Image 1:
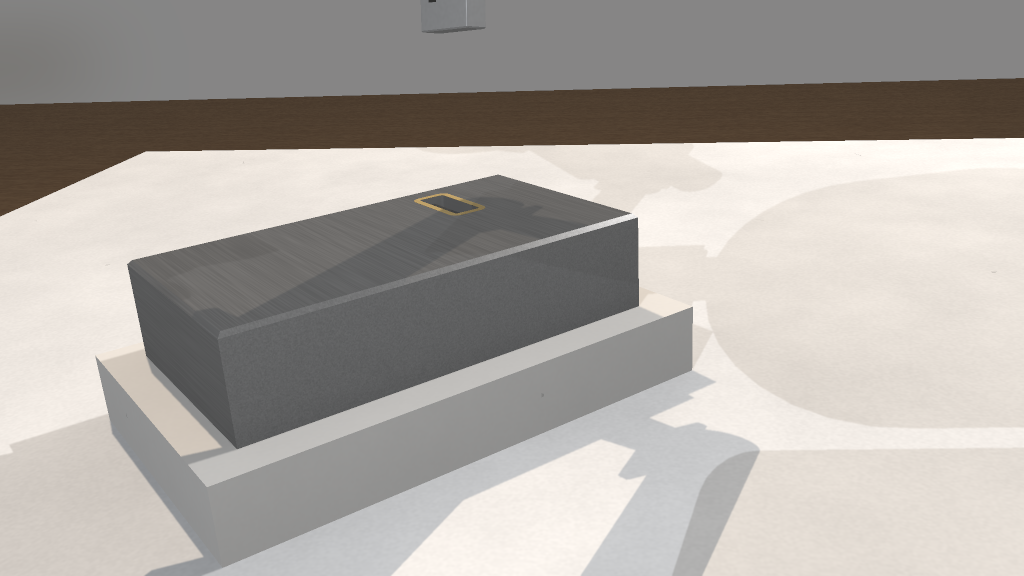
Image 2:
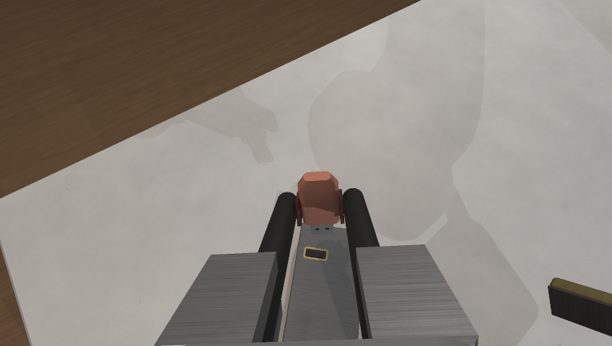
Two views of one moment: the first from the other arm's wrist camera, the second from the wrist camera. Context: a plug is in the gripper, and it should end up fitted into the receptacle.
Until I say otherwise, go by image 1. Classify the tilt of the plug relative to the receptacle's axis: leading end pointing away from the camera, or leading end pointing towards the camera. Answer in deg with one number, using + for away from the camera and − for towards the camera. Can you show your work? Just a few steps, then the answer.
If it were straight, the plug would be seen about 84° from end-on
It's seen about 95° from end-on
Its rear end leans 95 - 84 = 11° away from the camera, so its leading end points towards the camera
Final answer: -11
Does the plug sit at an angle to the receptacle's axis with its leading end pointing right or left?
left
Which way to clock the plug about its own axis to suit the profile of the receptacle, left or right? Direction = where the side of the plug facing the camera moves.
left
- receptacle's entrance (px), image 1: (449, 204)
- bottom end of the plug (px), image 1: (453, 30)
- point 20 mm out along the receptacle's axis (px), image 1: (440, 94)
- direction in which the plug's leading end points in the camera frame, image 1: [0.01, 0.98, 0.17]
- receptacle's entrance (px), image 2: (315, 253)
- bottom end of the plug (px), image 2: (322, 231)
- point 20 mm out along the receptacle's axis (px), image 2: (317, 241)
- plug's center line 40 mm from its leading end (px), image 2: (317, 184)
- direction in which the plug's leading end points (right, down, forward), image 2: [0.09, 0.65, 0.75]
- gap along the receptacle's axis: 30.8 mm
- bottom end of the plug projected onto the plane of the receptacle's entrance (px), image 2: (319, 250)
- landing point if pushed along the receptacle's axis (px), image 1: (466, 203)
